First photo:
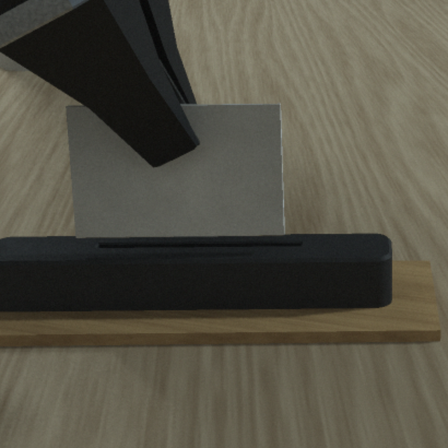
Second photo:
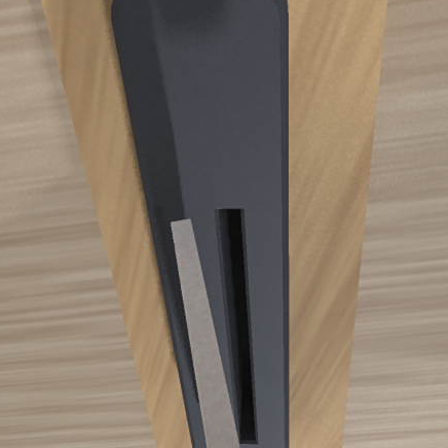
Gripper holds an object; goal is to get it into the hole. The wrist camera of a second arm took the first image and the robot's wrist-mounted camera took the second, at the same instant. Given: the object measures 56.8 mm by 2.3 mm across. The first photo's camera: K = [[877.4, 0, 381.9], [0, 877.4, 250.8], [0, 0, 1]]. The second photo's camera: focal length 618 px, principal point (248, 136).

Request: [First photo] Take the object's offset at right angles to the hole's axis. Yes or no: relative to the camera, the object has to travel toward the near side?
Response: No
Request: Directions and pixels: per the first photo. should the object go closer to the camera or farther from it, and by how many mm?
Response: farther from the camera, 4 mm
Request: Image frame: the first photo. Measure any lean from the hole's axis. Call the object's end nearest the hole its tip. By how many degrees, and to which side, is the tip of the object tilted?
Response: 3° to the left
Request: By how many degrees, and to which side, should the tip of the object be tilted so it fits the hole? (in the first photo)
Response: 3° to the right
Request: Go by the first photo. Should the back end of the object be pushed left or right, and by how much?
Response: Left, 3°
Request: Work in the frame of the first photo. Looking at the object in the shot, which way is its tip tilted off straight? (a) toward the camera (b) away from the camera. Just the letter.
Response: a
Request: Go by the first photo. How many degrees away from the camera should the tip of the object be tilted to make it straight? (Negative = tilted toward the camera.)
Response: 14°
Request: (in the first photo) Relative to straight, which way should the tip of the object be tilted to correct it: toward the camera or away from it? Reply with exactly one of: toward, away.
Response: away
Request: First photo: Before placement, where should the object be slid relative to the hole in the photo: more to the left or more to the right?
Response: It should be slid more to the right.
